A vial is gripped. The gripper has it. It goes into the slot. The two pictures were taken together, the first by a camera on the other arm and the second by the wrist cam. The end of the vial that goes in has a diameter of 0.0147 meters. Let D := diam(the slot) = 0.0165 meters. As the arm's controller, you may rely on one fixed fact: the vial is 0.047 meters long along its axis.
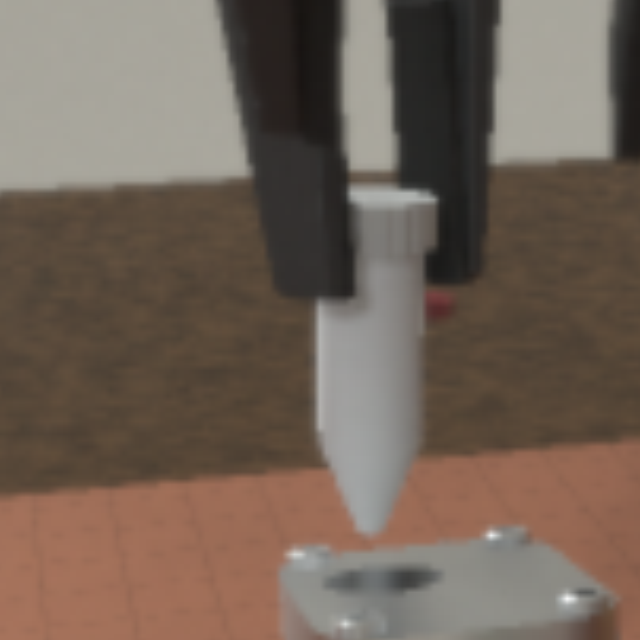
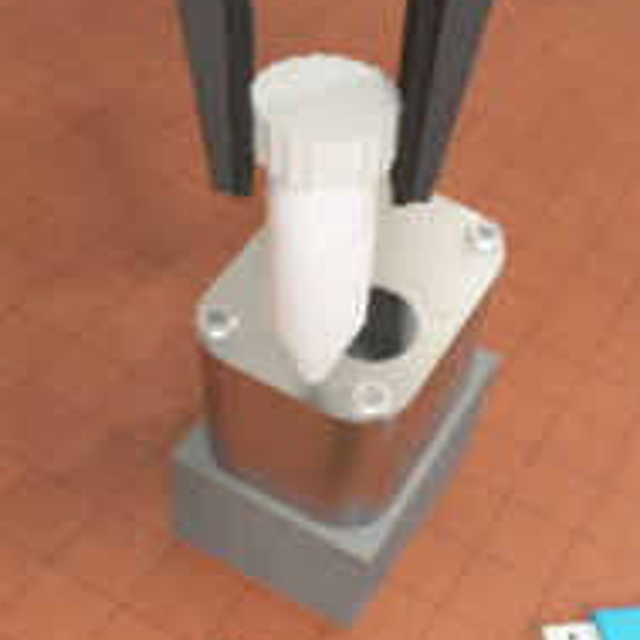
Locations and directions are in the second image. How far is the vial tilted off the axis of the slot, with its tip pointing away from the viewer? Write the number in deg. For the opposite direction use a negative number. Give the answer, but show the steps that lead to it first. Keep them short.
If it were straight, the vial would be seen about 38° from end-on
It's seen about 45° from end-on
Its back end leans 45 - 38 = 7° away from the viewer, so its tip points toward the viewer
Final answer: -7
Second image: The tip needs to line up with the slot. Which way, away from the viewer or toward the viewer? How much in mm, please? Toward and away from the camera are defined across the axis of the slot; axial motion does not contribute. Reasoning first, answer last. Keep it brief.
The second image: tip at (313, 373), slot at (370, 322)
The first image: tip at (370, 530), slot at (383, 579)
Let g be the gap along the axis, d the offset away from the second image's camera, and s the offset to the right in the second image
s ≈ -8.5 mm
In the second image it looks -9.0 mm out along the axis: 0.66 g + 0.75 d + 0.03 s = -9.0
In the first image it looks 7.1 mm out along the axis: 0.98 g - 0.18 d - 0.12 s = 7.1
Solving: g = 3.5 mm, d = -14.7 mm
Final answer: Away, 14.7 mm
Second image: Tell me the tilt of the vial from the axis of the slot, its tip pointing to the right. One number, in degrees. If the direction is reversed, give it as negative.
1
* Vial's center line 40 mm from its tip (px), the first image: (370, 245)
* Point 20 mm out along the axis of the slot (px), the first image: (371, 433)
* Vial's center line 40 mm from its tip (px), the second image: (324, 146)
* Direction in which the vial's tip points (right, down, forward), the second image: [-0.07, 0.56, 0.82]
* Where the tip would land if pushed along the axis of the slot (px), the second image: (312, 387)
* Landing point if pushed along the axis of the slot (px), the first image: (372, 554)
